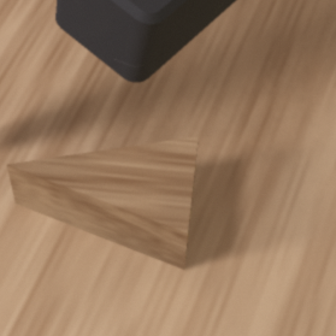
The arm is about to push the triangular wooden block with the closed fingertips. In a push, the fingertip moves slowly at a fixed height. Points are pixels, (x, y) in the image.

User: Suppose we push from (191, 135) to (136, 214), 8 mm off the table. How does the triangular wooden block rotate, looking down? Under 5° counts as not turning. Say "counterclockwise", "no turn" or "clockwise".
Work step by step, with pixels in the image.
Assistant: In the image, it goes mostly down.
The center of mass is at (130, 196). Projected to the push's height, it's at (130, 204).
The push's line passes right of the center of mass.
Pushing down, right of the center of mass, turns it clockwise.
Answer: clockwise
